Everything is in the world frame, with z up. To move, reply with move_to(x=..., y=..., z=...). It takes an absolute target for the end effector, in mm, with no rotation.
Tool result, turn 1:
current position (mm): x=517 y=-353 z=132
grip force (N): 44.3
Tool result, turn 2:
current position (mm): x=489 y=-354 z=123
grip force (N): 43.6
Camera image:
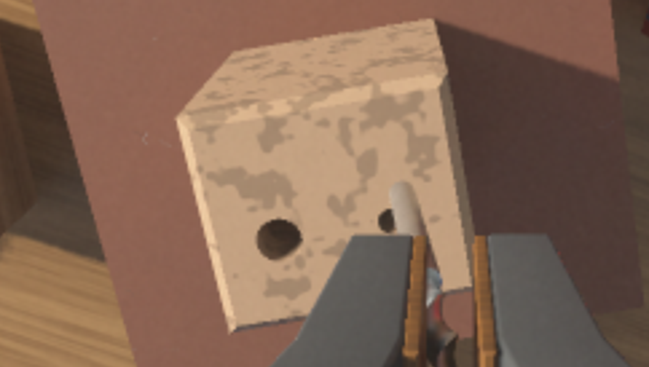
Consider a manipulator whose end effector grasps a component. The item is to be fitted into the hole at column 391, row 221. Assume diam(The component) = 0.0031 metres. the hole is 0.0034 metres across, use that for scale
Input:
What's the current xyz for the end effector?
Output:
x=489 y=-354 z=123
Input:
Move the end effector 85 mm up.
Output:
move_to(x=489, y=-354, z=208)
